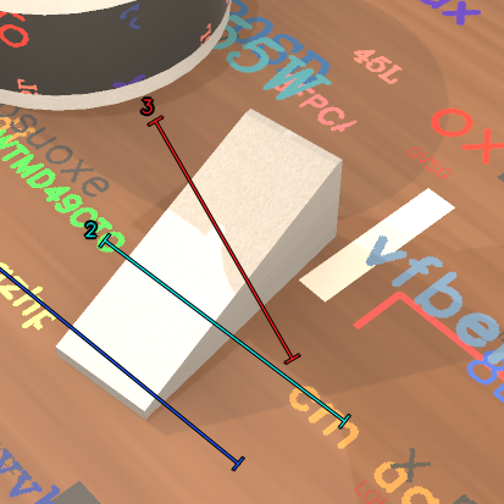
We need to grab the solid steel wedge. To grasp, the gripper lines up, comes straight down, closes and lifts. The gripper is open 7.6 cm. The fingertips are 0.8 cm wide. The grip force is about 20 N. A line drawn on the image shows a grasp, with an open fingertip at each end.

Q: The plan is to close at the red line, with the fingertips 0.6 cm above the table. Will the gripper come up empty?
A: No.
